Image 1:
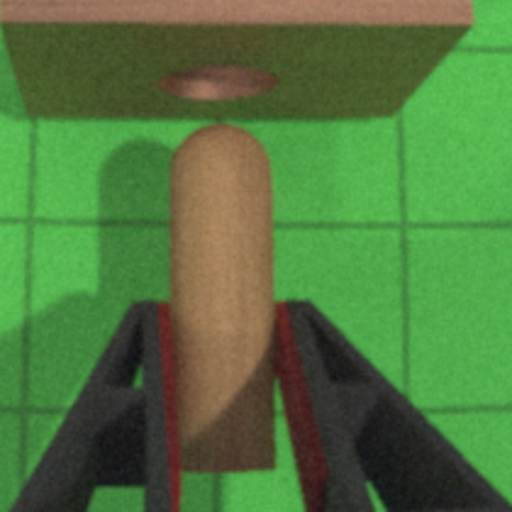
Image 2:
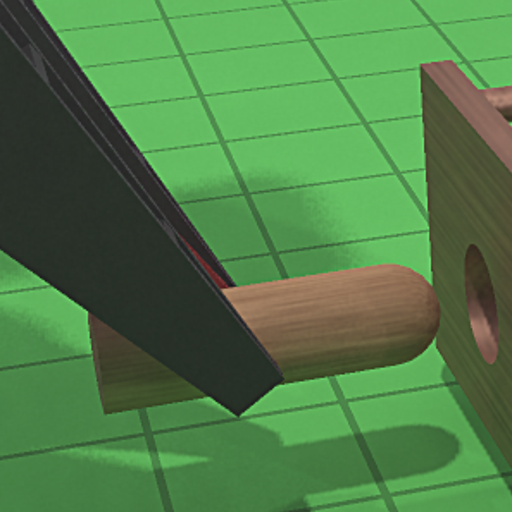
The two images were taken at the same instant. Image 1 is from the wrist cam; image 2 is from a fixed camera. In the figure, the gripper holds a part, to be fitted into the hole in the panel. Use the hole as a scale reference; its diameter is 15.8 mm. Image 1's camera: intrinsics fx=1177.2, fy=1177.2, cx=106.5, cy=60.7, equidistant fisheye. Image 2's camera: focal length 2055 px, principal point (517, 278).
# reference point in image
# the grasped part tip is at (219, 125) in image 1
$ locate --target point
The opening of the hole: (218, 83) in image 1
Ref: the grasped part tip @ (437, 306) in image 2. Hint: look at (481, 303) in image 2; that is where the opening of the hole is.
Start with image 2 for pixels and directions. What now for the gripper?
It's lined up and straight, so guide it straight in.
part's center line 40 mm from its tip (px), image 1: (222, 441)
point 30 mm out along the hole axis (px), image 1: (221, 315)
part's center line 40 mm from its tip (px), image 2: (125, 357)
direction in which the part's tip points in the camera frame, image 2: [0.95, -0.15, 0.25]
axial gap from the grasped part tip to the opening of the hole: 5.8 mm
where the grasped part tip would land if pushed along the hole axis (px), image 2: (480, 299)
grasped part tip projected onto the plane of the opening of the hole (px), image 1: (218, 82)
